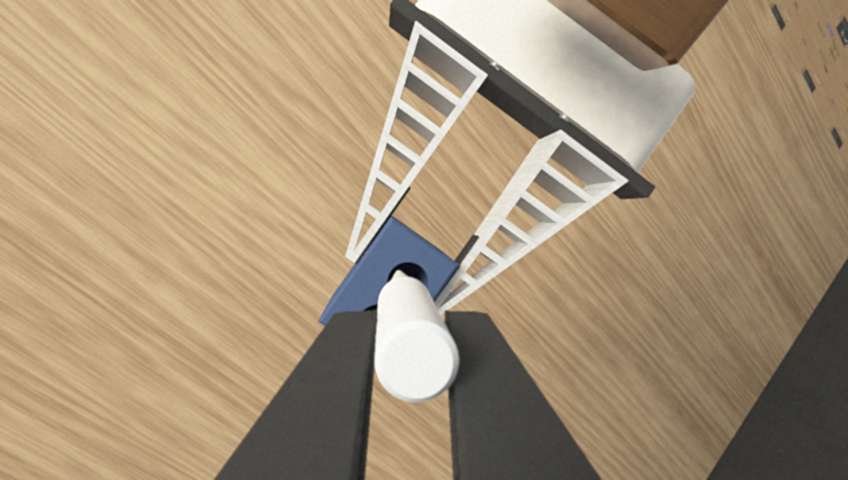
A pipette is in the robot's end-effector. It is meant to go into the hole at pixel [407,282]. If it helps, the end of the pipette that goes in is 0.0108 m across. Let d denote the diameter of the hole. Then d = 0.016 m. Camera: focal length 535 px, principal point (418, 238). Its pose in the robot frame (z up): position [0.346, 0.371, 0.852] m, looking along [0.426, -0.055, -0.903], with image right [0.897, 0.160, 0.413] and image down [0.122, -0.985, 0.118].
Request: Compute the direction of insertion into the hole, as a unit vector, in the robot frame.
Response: [0.36, 0.00, -0.93]
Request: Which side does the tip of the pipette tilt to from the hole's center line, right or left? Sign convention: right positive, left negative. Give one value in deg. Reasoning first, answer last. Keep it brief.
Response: Tip at (398, 273)
50 mm back along its center line: (404, 300)
If it were straight, that would be at (404, 300)
The difference has a component of 0.0 px left
At about 4.05 px/mm, that's 0.0 / 4.05 = 0.0 mm
Its tail end leans asin(0.0 / 50) = 0° that way
Answer: 0
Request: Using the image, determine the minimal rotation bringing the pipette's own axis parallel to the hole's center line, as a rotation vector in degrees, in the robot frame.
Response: [0, 0, 0]
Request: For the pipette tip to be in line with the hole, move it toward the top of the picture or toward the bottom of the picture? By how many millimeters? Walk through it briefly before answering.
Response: Tip at (398, 273), hole at (407, 282)
Gap along the axis ≈ 24.3 mm
Pushed straight in, it lands at (397, 265)
Its miss has a component of 16.9 px toward the top of the picture
Scale that way ≈ 2.58 px/mm
Offset = 16.9 / 2.58 = 6.6 mm
Answer: down, 6.6 mm
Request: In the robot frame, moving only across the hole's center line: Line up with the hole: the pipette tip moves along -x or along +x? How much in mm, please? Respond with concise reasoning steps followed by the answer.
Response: Move right ≈ 4.1 mm, along [0.92, 0.16, 0.35]
Move toward the bottom of the picture ≈ 6.5 mm, along [0.15, -0.99, 0.06]
x: 4.1 × 0.92 + 6.5 × 0.15 = 4.7 mm
Answer: +x, 4.7 mm
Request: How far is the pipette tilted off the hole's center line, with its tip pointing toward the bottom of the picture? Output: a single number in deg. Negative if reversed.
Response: 0
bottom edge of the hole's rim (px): (407, 302)
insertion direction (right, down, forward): [-0.06, -0.07, 1.00]
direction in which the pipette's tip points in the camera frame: [-0.06, -0.07, 1.00]
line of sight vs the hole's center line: 9 degrees
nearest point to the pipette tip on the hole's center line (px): (410, 292)
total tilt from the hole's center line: 0 degrees
